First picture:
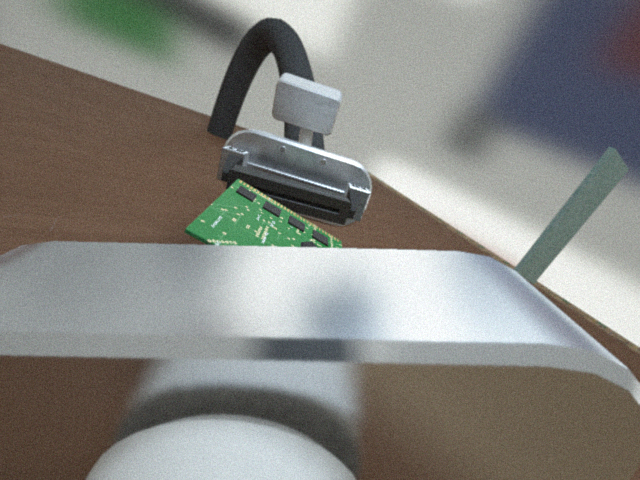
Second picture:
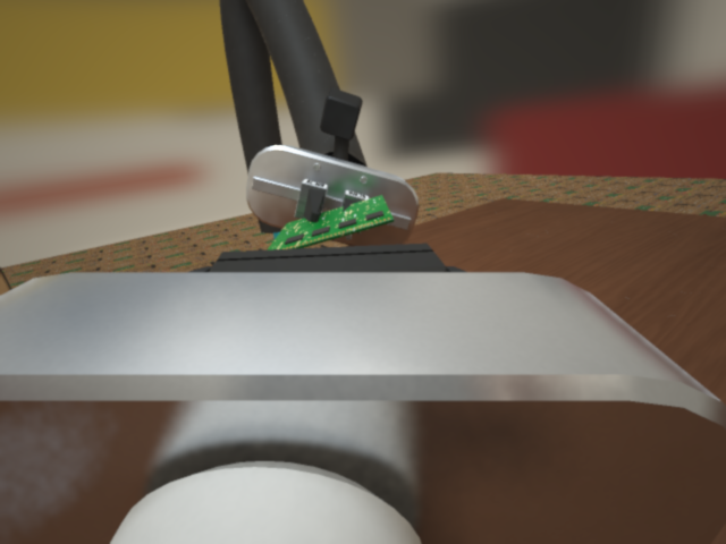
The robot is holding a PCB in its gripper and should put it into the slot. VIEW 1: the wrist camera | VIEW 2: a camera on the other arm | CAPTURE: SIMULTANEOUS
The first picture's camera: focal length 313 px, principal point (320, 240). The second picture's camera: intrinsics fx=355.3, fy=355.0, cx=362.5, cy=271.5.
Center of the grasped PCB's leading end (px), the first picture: (291, 212)
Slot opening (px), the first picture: (290, 198)
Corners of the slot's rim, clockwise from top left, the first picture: (239, 183), (338, 209), (337, 213), (238, 186)
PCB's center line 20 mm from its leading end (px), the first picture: (287, 225)
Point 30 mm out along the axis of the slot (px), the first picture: (291, 212)
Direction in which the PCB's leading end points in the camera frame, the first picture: [0.00, -0.40, 0.91]
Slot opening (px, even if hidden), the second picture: (328, 266)
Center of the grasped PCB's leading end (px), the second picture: (327, 239)
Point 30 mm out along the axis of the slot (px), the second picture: (326, 239)
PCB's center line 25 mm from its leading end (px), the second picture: (330, 226)
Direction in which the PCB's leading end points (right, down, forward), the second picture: [0.03, 0.36, -0.93]
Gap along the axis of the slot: 31 mm
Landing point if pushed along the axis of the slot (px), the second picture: (329, 266)
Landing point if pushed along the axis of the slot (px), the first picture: (290, 198)
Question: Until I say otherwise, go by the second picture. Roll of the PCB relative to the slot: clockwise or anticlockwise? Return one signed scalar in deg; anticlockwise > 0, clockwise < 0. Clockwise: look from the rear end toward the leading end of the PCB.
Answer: -16
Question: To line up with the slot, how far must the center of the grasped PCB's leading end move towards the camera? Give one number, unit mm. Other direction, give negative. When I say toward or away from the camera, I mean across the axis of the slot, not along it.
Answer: 0
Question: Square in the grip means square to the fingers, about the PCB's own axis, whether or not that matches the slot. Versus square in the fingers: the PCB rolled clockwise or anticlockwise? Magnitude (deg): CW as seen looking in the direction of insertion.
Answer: 31° clockwise
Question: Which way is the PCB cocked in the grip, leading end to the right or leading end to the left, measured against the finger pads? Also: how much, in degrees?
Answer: 0°
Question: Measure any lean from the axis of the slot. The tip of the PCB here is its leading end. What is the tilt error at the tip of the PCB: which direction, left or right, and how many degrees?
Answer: Left, 5°
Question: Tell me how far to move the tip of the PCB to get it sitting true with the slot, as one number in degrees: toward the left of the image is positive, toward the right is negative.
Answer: -5°
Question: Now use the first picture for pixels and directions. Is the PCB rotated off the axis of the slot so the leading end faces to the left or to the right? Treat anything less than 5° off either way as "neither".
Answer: Right
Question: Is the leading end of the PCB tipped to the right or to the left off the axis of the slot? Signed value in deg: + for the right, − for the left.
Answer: 6
